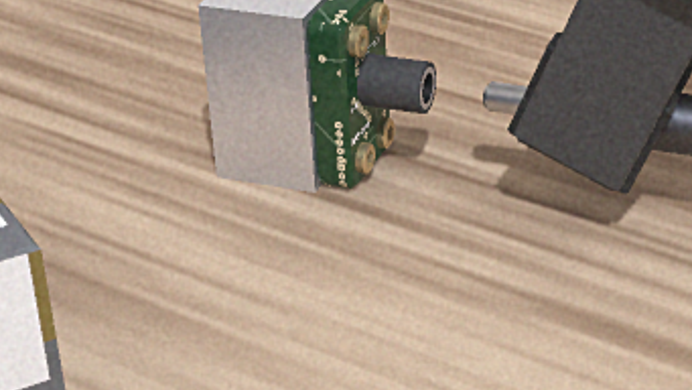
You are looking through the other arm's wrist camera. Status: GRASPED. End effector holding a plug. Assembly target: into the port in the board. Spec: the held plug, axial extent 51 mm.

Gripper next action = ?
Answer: It's lined up and straight, so guide it straight in.
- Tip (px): (485, 95)
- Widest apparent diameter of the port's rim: 31 px
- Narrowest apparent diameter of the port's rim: 10 px
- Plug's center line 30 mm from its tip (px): (645, 118)
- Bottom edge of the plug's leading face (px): (484, 105)
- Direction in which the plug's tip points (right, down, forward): [-0.96, -0.15, 0.24]
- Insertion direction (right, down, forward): [-0.96, -0.15, 0.24]
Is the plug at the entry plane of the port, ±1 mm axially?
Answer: No
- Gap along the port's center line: 11.3 mm
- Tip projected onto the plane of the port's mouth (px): (427, 87)
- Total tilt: 0°
